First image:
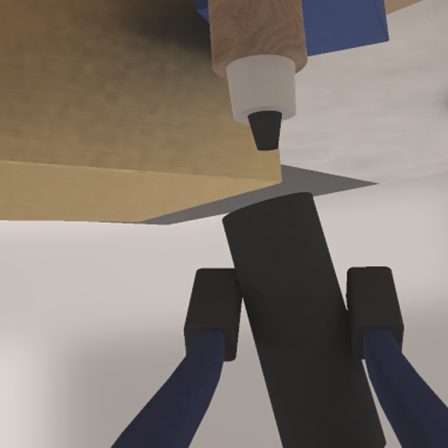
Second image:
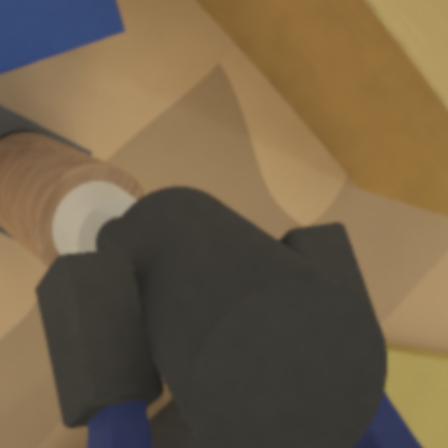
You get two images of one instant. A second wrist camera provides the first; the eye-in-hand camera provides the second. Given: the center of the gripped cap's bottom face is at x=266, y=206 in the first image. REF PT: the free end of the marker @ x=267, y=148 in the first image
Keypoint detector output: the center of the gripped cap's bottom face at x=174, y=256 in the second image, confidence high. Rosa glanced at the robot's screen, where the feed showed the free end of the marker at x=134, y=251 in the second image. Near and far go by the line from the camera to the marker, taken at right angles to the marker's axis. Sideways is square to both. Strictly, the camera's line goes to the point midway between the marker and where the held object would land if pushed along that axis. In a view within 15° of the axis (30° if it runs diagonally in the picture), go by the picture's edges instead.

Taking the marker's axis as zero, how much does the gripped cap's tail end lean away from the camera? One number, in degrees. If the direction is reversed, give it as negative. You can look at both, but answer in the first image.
1

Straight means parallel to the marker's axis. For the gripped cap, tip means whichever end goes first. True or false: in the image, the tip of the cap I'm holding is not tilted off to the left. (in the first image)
False

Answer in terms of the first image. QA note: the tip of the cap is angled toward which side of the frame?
Left

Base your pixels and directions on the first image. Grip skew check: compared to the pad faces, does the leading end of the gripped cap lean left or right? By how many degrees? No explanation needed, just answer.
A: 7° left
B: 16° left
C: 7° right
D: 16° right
B

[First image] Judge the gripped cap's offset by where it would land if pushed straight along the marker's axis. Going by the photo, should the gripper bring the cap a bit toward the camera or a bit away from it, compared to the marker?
A bit toward the camera, 1.9 mm.

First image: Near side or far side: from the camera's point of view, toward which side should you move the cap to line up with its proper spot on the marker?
Near side

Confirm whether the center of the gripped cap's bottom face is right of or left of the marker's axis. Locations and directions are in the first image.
left

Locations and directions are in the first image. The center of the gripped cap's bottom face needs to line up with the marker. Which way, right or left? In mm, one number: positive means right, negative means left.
1.3
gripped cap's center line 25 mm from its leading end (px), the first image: x=299, y=320
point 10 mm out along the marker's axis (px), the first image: x=271, y=193
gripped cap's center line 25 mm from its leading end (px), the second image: x=218, y=304
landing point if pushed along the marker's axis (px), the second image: x=142, y=238
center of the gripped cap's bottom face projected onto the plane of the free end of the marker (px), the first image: x=262, y=150
